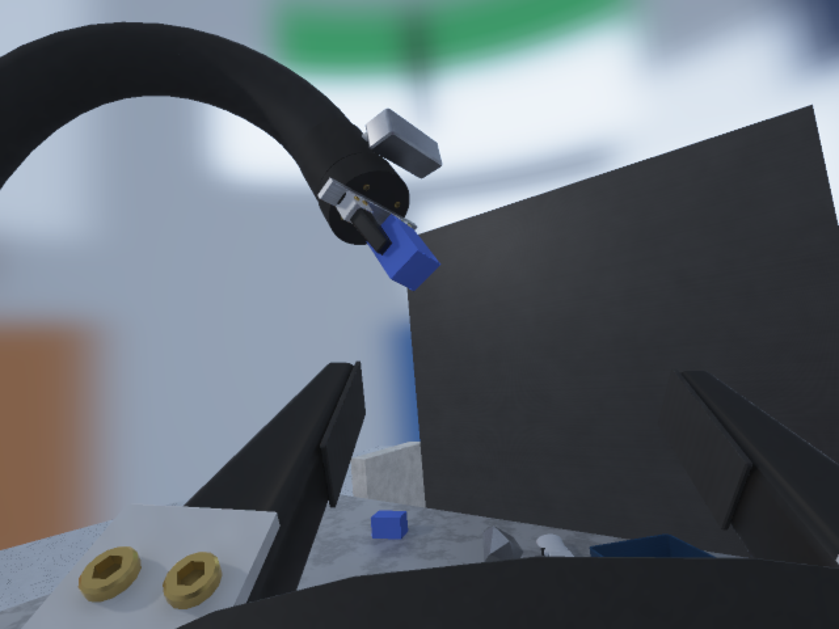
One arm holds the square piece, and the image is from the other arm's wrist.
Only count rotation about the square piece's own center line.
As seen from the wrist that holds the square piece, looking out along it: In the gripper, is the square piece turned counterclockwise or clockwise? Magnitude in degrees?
5° counterclockwise
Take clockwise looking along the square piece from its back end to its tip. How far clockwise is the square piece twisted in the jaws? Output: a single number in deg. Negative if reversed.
-5
